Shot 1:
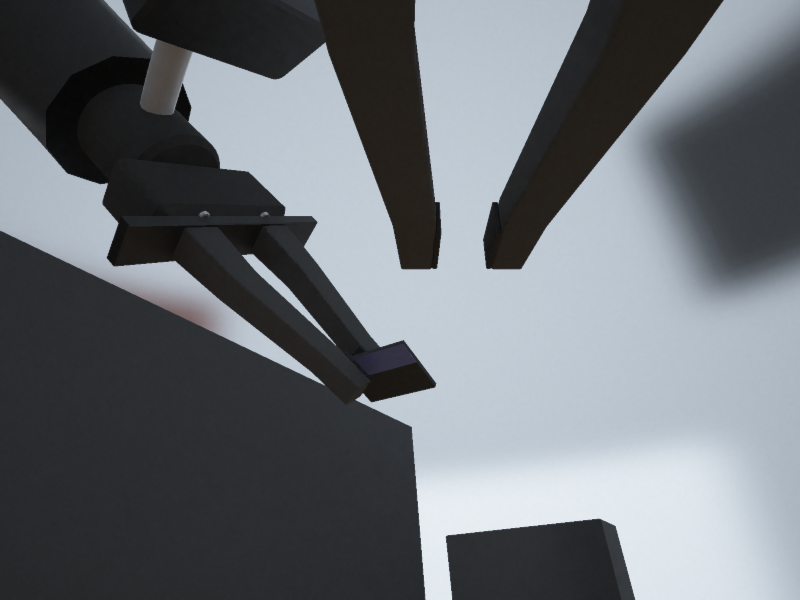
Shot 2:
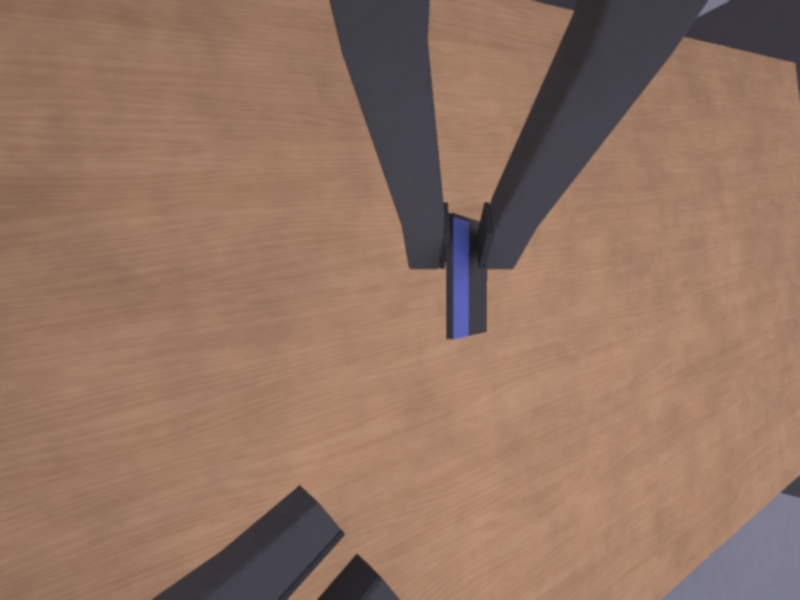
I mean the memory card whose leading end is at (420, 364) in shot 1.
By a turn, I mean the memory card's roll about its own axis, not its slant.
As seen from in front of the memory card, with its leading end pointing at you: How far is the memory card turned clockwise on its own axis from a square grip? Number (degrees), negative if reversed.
-31
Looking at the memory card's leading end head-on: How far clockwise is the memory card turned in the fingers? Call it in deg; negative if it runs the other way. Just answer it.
-31
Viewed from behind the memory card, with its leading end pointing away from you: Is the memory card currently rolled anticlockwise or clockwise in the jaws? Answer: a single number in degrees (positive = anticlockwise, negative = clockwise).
-31
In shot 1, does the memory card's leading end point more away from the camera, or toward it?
Toward
